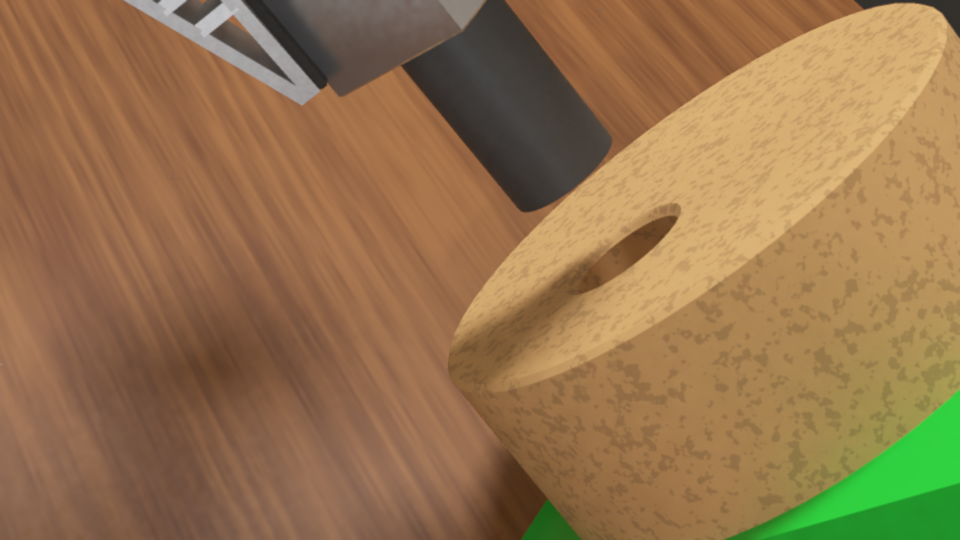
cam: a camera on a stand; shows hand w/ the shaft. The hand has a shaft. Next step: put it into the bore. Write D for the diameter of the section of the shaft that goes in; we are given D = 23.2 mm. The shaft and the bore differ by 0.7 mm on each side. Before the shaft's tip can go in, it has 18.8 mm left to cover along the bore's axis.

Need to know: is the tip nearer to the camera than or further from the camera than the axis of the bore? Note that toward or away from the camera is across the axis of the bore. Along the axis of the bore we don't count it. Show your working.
Tip at (564, 172), bore at (622, 248)
Gap along the axis ≈ 18.8 mm
Pushed straight in, it lands at (621, 245)
Its miss has a component of 3.0 px further from the camera
Scale that way ≈ 1.33 px/mm
Offset = 3.0 / 1.33 = 2.3 mm
Final answer: further

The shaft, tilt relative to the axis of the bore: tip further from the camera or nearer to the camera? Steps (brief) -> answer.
If it were straight, the shaft would be seen about 78° from end-on
It's seen about 72° from end-on
Its rear end leans 78 - 72 = 6° nearer to the camera, so its tip points further from the camera
Final answer: further

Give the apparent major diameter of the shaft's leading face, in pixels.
118 px

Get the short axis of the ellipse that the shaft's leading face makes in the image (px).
35 px

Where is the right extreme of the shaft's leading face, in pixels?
(610, 135)

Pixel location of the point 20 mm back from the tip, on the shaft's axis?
(502, 95)

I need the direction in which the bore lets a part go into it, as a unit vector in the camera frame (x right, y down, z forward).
[0.61, 0.76, 0.23]

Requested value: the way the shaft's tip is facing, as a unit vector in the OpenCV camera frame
[0.61, 0.73, 0.31]

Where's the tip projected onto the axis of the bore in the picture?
(565, 174)

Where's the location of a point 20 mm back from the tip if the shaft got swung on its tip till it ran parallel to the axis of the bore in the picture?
(502, 92)
